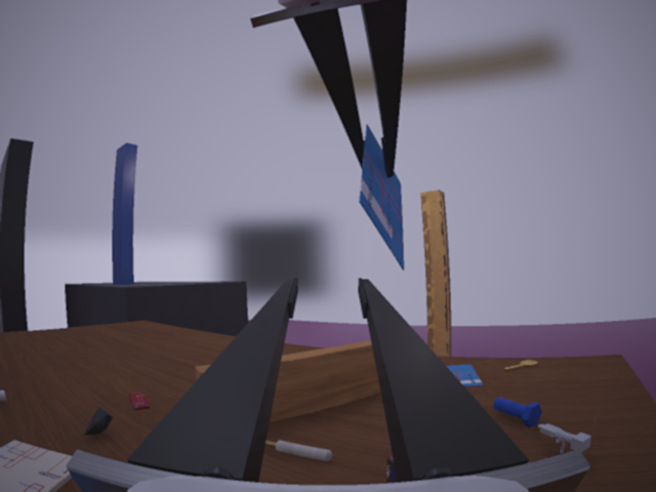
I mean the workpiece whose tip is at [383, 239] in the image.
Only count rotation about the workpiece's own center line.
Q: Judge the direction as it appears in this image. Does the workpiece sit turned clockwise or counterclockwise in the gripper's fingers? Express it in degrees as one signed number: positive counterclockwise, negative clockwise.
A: 19
